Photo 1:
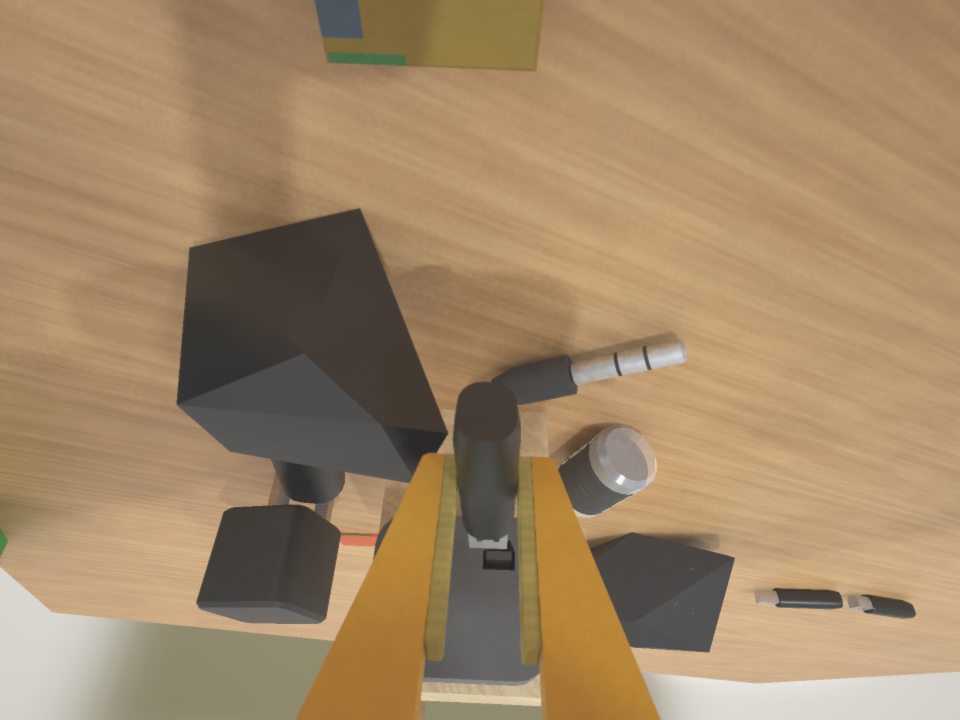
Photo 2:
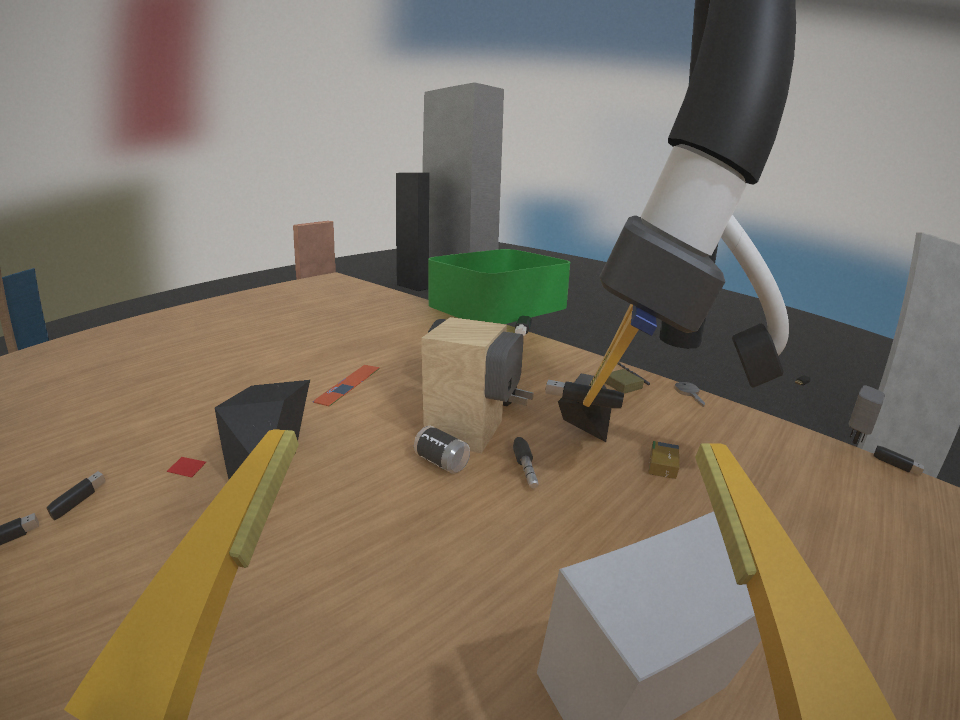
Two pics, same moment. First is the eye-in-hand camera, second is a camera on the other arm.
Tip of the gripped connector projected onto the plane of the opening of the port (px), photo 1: (488, 561)
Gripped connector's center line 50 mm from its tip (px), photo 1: (486, 416)
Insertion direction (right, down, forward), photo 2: [-0.95, -0.15, 0.28]

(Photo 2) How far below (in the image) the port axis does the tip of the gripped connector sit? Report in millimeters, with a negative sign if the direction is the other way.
-2.8

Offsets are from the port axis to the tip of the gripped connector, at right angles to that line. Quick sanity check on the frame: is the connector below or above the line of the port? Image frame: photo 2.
Above

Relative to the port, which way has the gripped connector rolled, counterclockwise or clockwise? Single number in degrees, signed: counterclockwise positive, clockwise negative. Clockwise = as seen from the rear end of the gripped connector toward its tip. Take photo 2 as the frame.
0
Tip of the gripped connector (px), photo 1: (488, 531)
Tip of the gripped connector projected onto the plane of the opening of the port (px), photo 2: (511, 380)

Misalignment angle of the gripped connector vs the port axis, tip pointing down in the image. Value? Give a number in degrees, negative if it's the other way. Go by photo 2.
-1

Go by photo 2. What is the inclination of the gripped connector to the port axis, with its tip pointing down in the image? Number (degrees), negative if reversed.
-1

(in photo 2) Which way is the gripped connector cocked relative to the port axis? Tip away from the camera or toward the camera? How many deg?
Toward, 1°
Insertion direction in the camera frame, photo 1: [0.02, 0.56, 0.83]
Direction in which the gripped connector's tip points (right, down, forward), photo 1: [0.03, 0.59, 0.81]
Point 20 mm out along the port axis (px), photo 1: (500, 530)
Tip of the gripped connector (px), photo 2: (546, 386)
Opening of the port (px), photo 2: (509, 384)
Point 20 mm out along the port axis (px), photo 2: (538, 389)
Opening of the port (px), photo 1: (499, 554)

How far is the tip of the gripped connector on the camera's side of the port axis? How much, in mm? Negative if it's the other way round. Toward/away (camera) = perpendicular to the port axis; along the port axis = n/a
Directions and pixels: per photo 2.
-1.7

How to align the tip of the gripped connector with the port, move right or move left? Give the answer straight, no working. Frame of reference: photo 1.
Right

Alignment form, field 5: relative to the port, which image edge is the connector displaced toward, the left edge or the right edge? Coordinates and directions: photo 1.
Left edge
